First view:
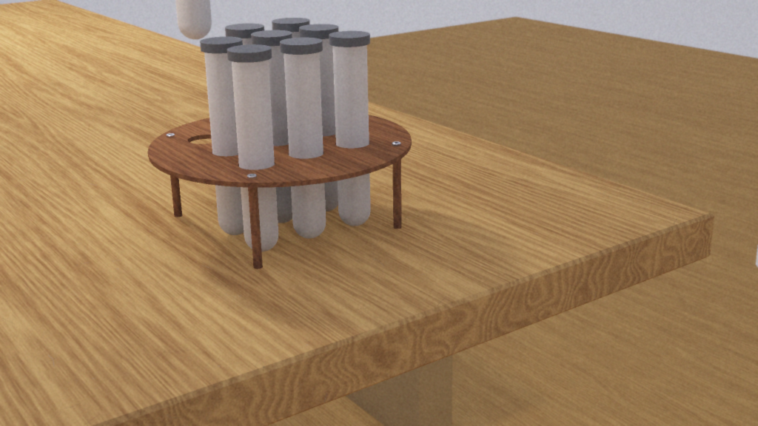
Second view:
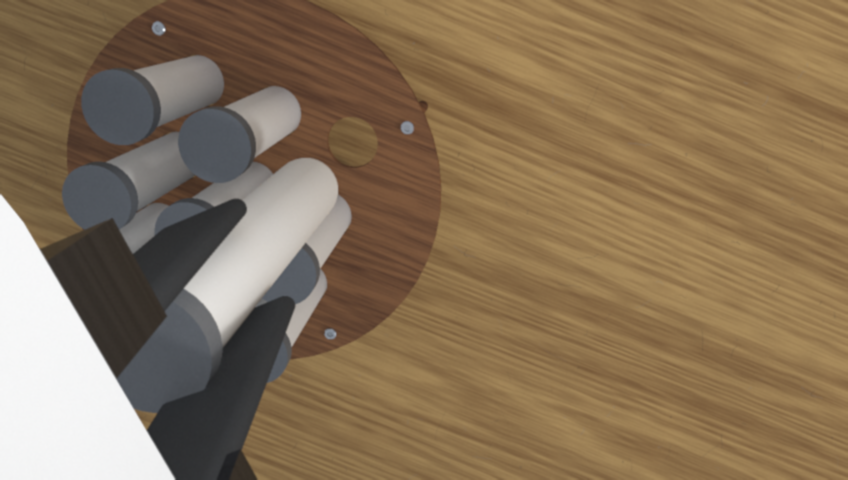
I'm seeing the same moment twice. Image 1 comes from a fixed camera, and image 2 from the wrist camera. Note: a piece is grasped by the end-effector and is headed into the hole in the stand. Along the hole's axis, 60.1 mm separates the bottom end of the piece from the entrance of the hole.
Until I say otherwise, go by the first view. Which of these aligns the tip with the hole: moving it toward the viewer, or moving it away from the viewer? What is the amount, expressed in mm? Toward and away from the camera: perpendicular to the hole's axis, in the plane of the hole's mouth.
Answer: 0 mm
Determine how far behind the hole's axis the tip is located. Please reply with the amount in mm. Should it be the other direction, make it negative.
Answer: 0
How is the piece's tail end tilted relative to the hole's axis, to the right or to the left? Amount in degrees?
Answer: 0.0°
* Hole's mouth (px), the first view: (204, 139)
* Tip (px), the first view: (196, 39)
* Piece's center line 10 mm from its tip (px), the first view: (194, 21)
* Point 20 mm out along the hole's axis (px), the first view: (201, 106)
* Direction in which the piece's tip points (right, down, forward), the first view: [0.02, 0.94, 0.35]
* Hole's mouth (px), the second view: (352, 142)
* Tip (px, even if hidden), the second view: (313, 181)
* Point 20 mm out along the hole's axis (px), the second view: (341, 154)
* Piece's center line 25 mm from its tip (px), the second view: (291, 204)
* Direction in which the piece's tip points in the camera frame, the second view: [0.11, -0.33, 0.94]
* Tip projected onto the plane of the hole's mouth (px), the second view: (352, 142)
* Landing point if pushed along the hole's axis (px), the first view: (204, 139)
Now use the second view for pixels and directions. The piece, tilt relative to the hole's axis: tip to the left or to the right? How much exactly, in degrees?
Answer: 0.0°
